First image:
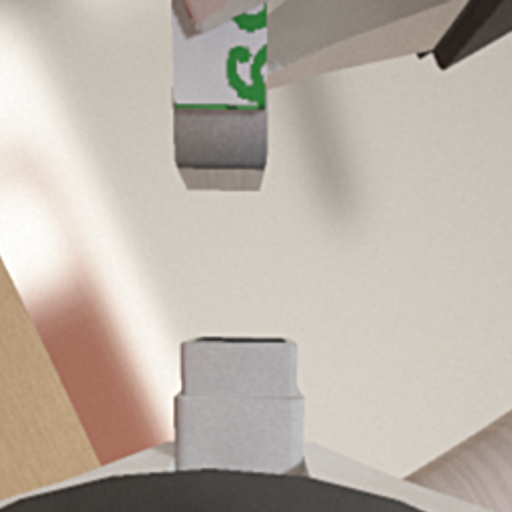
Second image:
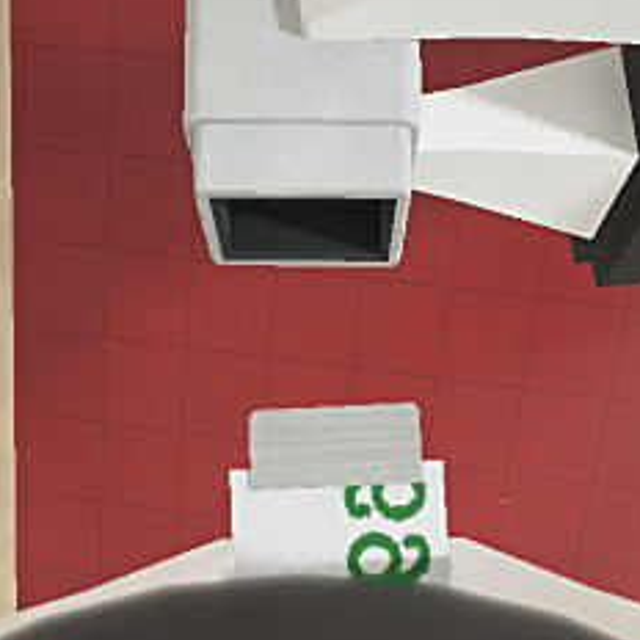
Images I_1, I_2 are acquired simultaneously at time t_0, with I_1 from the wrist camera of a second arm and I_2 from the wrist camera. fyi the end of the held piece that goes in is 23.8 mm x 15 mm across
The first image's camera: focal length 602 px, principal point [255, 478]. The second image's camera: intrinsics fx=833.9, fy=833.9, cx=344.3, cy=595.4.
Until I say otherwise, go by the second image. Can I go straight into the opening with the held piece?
Not yet. Tilt the held piece's tail end 2° to the left, pivoting on its tip. Twist it 2° clockwise, as seen from its tail end. Move the held piece 4 mm to the left and 3 mm toward the viewer. Then guide it straight in.
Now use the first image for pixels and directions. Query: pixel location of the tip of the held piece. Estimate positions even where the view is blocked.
[222, 181]
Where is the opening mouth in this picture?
[240, 339]
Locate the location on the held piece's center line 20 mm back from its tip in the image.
[221, 52]
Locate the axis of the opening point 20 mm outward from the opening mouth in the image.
[240, 232]
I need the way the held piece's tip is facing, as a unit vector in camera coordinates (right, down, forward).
[-0.01, 0.95, 0.30]
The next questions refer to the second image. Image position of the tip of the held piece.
[334, 422]
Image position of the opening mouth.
[304, 231]
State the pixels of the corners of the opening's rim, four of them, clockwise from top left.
[216, 201], [389, 202], [382, 258], [229, 257]
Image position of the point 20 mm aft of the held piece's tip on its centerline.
[340, 555]
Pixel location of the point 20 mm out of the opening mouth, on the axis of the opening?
[304, 361]
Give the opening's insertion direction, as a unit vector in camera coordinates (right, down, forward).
[0.00, -0.99, 0.10]
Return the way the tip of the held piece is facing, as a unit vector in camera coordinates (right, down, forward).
[-0.05, -0.99, 0.11]
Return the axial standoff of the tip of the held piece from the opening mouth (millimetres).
28 mm
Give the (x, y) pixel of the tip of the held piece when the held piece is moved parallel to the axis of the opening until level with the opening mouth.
[334, 243]
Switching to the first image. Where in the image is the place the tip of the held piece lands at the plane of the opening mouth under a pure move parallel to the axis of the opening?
[223, 340]
